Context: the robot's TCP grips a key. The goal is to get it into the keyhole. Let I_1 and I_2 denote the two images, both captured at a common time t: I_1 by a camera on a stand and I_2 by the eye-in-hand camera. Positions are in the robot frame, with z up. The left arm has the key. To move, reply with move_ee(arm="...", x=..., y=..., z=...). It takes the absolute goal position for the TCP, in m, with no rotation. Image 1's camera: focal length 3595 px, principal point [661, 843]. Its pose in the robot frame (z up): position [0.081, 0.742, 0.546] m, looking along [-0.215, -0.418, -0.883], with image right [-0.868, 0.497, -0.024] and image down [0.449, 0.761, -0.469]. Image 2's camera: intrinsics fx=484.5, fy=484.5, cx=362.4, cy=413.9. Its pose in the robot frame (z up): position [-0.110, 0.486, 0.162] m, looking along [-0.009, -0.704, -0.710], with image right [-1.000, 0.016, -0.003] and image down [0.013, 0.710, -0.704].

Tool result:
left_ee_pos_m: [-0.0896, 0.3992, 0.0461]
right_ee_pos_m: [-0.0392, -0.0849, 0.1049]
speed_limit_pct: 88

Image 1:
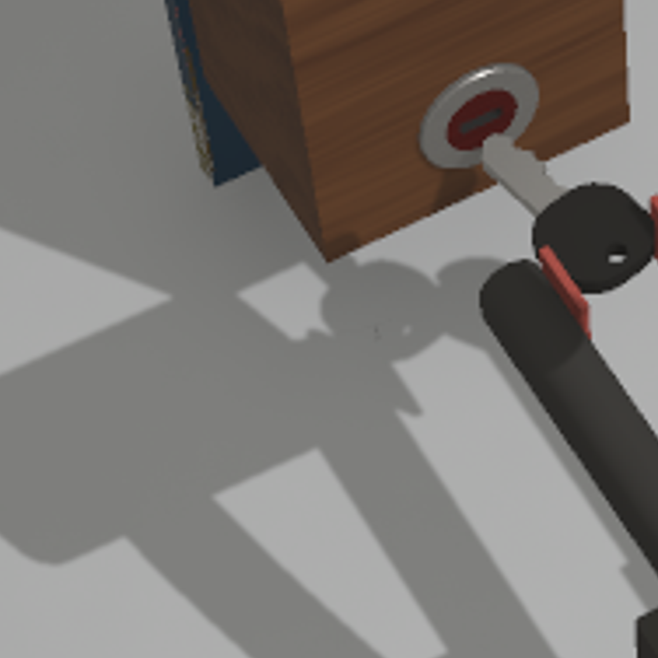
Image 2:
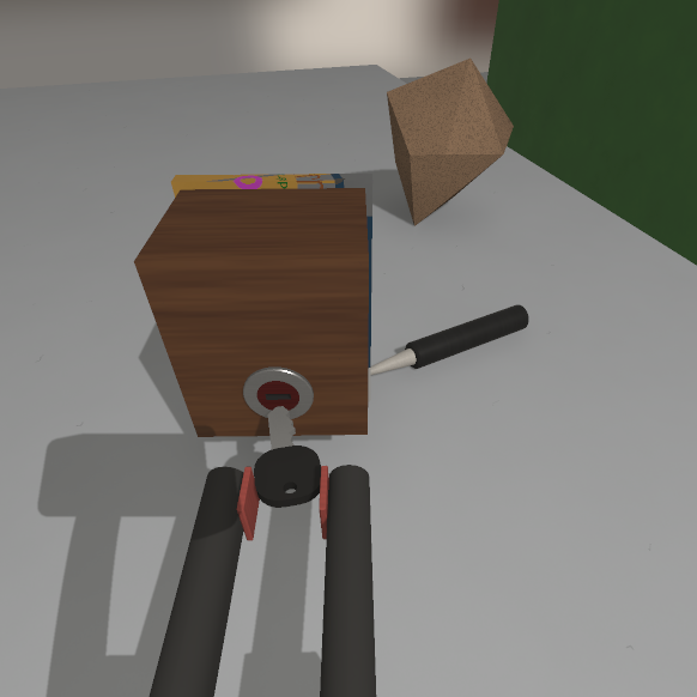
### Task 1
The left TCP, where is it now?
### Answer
[-0.0896, 0.3992, 0.0461]
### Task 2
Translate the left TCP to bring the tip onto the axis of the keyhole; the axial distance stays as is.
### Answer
move_ee(arm="left", x=-0.0894, y=0.3992, z=0.0501)
